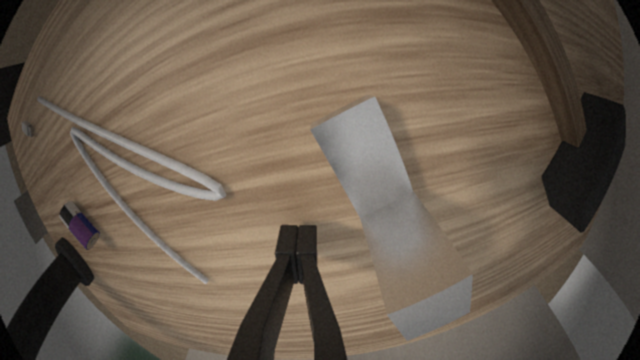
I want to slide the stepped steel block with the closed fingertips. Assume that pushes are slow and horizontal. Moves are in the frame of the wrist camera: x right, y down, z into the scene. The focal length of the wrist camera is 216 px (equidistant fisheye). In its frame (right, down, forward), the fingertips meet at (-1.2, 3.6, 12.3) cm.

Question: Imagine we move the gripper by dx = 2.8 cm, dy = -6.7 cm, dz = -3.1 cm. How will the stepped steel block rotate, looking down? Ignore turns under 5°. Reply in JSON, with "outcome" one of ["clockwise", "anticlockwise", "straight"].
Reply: {"outcome": "clockwise"}
